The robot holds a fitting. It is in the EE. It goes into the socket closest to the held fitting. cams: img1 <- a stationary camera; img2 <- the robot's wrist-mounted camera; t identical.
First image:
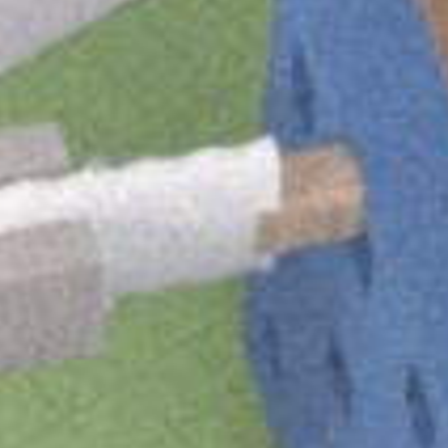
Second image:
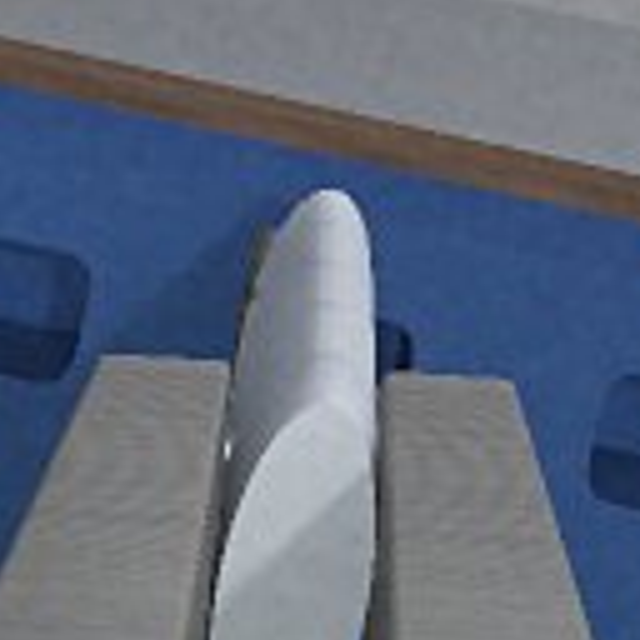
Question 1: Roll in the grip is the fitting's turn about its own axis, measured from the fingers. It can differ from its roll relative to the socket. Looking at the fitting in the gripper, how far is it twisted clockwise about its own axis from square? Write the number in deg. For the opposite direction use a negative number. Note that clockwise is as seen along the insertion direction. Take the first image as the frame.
7.0

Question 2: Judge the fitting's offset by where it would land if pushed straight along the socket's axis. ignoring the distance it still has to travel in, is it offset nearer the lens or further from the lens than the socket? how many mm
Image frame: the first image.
nearer the lens, 2.7 mm

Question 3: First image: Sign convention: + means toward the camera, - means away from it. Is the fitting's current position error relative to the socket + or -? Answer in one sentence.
The error is +.
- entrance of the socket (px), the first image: [358, 247]
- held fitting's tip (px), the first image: [351, 189]
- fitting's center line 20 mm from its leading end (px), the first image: [192, 218]
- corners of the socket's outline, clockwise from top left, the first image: [350, 188], [374, 254], [366, 306], [343, 240]
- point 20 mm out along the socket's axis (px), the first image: [200, 275]
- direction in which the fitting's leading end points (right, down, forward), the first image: [0.98, -0.18, 0.11]
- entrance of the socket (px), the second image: [339, 380]
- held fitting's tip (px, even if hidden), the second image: [305, 291]
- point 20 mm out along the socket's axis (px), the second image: [337, 504]
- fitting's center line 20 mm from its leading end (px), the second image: [300, 403]
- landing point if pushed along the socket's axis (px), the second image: [305, 290]
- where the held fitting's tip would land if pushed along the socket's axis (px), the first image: [353, 189]
